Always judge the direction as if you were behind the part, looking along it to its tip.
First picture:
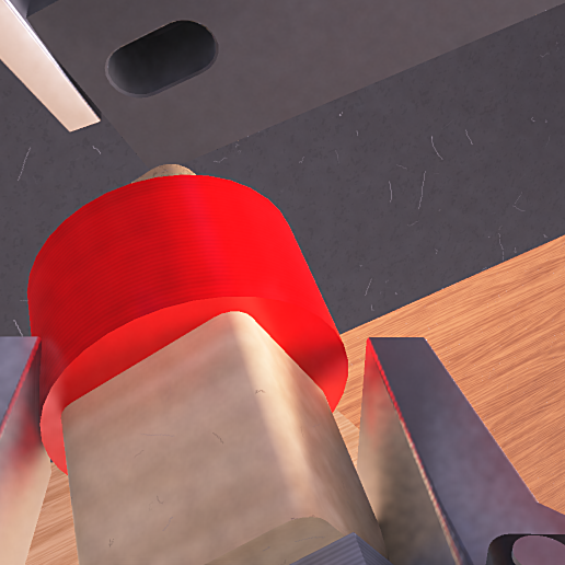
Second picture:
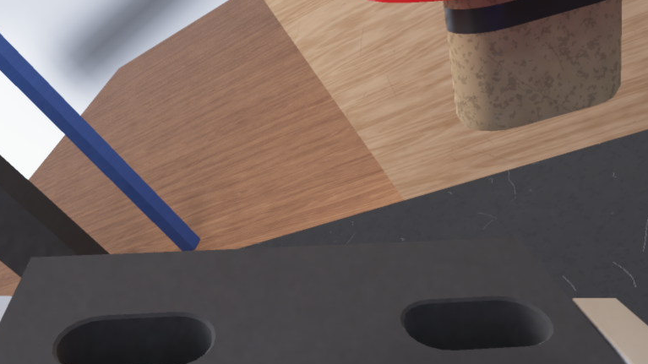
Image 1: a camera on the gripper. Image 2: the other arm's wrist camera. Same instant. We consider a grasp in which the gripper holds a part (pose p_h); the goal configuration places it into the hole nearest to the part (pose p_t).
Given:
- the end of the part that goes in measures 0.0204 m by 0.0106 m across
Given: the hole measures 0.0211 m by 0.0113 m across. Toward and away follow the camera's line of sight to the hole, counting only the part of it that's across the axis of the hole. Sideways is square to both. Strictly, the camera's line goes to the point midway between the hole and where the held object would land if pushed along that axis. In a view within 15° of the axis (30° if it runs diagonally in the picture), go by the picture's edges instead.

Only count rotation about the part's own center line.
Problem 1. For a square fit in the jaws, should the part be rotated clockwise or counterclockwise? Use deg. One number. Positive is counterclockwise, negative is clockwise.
-32

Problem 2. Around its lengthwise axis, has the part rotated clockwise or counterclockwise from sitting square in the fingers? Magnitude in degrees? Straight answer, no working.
counterclockwise, 32°
